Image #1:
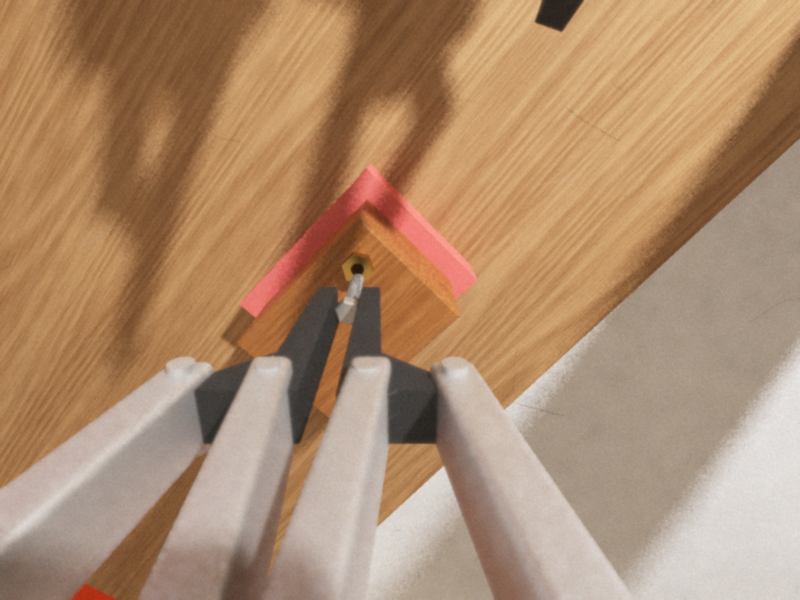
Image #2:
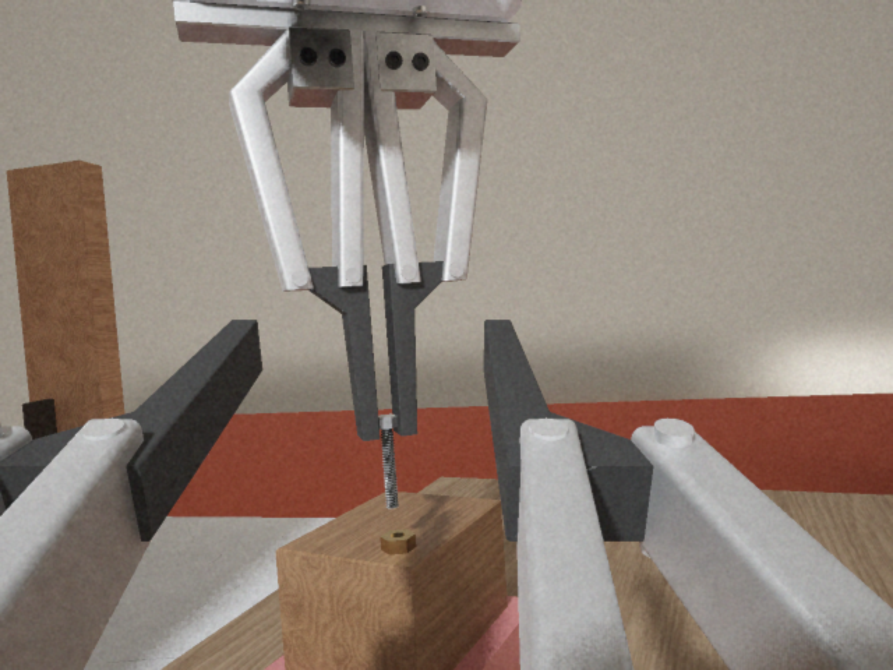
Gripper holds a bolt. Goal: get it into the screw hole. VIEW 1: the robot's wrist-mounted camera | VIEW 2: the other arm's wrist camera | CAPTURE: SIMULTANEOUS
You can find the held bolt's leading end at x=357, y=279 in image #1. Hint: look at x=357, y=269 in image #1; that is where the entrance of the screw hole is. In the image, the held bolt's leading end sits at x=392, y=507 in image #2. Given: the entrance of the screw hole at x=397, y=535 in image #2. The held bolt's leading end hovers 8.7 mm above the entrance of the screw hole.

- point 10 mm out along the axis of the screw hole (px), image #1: x=354, y=279
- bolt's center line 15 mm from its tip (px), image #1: x=352, y=295
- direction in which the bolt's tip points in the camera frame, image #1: [0.00, -0.35, 0.94]
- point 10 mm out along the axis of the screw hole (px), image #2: x=395, y=503
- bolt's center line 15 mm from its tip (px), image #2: x=388, y=459
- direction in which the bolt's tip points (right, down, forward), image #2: [0.07, 1.00, 0.05]
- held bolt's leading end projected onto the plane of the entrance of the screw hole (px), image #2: x=394, y=534
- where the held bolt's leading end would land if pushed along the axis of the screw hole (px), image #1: x=360, y=271
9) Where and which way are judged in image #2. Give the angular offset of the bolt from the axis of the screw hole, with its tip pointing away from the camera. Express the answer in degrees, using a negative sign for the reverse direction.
0
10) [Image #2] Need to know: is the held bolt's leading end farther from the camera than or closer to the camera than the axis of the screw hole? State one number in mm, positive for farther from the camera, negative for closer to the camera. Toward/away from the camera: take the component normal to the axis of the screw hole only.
0
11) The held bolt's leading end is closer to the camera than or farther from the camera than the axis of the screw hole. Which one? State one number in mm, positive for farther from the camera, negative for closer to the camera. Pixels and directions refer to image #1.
0
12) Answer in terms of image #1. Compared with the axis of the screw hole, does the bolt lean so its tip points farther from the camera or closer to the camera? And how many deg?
0 deg
